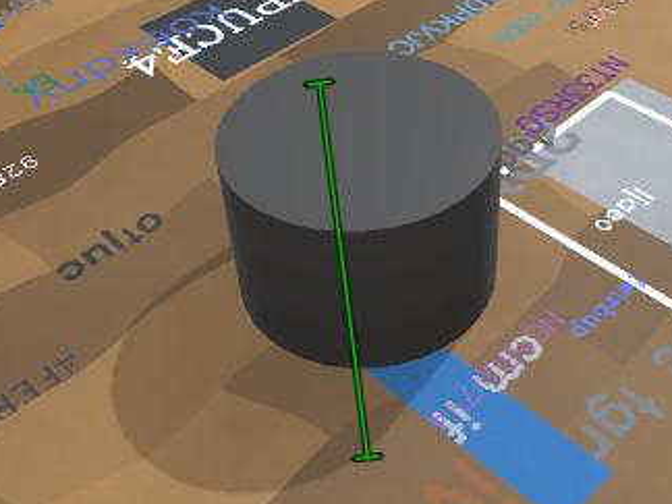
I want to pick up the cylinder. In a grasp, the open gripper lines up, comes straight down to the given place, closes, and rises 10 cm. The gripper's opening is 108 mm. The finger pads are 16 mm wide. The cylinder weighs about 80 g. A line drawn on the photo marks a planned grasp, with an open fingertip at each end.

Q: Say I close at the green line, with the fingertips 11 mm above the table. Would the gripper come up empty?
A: No
